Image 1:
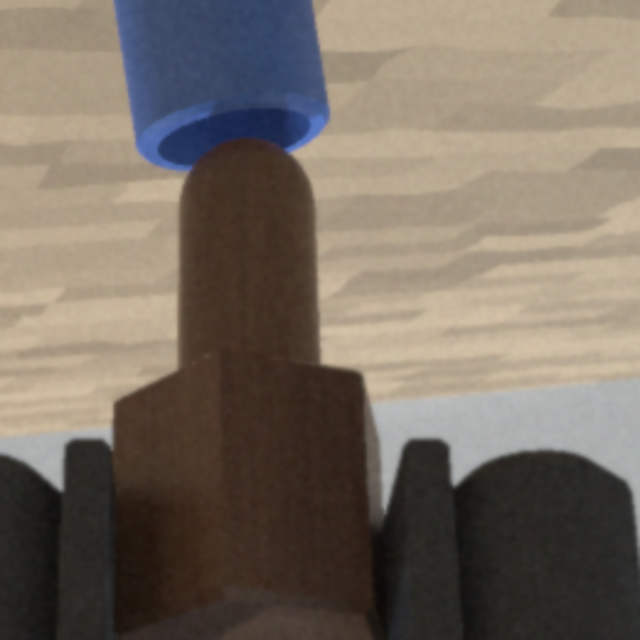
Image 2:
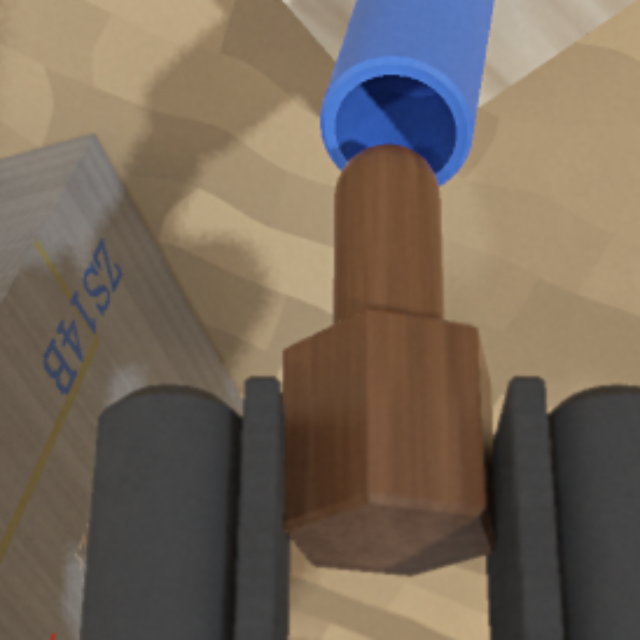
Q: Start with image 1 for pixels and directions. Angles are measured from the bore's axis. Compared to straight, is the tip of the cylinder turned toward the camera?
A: No
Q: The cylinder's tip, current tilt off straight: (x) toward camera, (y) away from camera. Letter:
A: y
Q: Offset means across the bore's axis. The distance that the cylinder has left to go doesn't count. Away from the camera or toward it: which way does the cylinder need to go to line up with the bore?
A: away
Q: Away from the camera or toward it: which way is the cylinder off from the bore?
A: toward
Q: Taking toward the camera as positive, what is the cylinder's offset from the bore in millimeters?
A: 1.2 mm
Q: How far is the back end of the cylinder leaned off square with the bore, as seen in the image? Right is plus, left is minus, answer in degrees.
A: -7°
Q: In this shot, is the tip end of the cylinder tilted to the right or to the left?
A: It's tilted to the right.
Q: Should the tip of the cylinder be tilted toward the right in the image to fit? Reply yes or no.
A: no
